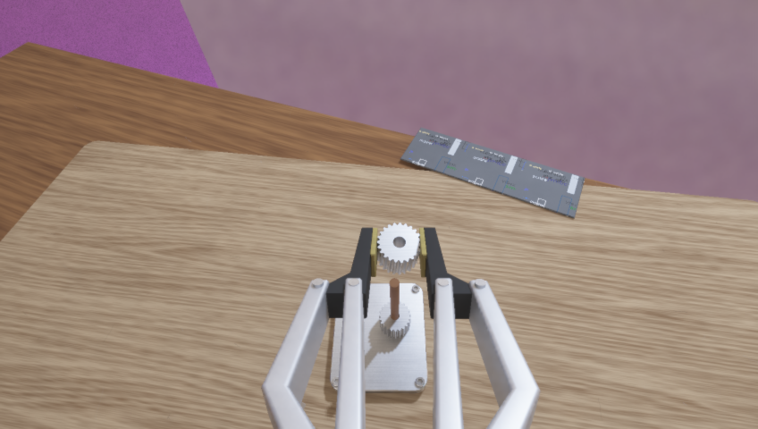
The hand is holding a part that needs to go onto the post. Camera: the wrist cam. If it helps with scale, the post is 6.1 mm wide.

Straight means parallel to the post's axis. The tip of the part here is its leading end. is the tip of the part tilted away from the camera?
yes

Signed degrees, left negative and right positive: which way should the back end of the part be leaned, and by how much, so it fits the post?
-4°

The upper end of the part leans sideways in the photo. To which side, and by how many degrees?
Right, 4°

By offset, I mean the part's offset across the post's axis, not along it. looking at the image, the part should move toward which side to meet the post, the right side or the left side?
the left side

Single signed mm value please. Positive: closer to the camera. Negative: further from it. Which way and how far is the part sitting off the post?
-2.7

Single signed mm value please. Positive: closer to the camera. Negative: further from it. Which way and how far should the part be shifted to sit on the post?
2.7
